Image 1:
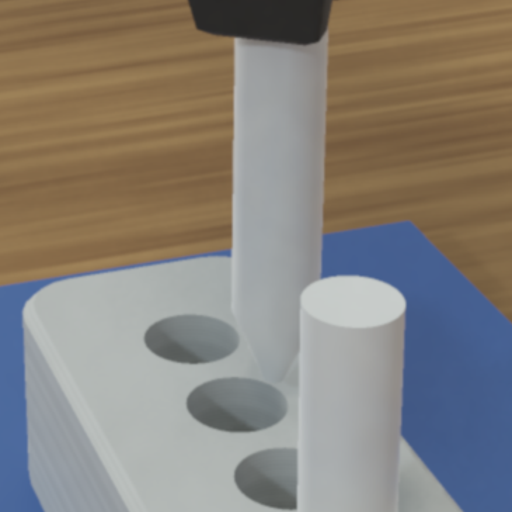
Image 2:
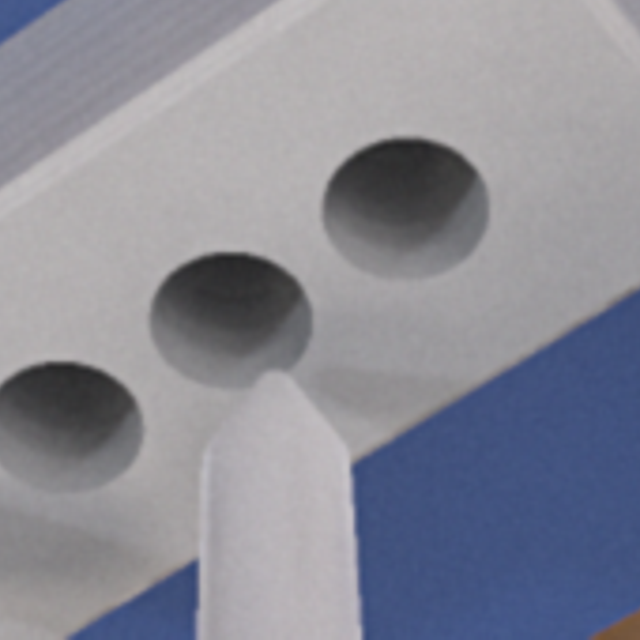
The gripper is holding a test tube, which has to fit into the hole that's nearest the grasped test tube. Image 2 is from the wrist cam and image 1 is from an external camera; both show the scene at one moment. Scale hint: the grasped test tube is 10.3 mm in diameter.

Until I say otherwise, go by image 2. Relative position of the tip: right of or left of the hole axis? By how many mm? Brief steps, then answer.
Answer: Tip at (274, 384), hole at (231, 321)
Gap along the axis ≈ 2.6 mm
Pushed straight in, it lands at (274, 362)
Its miss has a component of 44.0 px right
Scale that way ≈ 13.5 px/mm
Offset = 44.0 / 13.5 = 3.3 mm
=> 3.3 mm right

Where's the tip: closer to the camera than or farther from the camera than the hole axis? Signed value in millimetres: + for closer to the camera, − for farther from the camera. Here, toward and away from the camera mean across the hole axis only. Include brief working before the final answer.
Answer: Image 2: tip at (274, 384), hole at (231, 321)
Image 1: tip at (274, 377), hole at (237, 404)
Let g be the gap along the axis, d the offset away from image 2's camera, and s the offset to the right in image 2
s ≈ 3.3 mm
In image 2 it looks 4.4 mm out along the axis: 0.58 g + 0.81 d - 0.01 s = 4.4
In image 1 it looks 3.3 mm out along the axis: 0.84 g - 0.15 d + 0.51 s = 3.3
Solving: g = 2.6 mm, d = 3.6 mm
=> -3.6

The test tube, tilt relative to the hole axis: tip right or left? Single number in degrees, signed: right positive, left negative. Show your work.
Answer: Tip at (274, 384)
20 mm back along its center line: (278, 577)
If it were straight, that would be at (276, 576)
The difference has a component of 1.9 px right
At about 15.31 px/mm, that's 1.9 / 15.31 = 0.1 mm
Its tail end leans asin(0.1 / 20) = 0° that way
=> 0

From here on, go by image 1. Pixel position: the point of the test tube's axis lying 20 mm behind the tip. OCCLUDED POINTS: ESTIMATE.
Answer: (277, 228)

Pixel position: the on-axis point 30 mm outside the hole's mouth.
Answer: (237, 179)

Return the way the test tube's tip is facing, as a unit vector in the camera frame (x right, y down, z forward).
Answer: [0.04, 0.93, 0.36]

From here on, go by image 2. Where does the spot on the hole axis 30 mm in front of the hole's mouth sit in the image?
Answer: (225, 612)

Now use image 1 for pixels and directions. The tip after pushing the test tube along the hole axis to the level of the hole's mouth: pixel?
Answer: (273, 396)
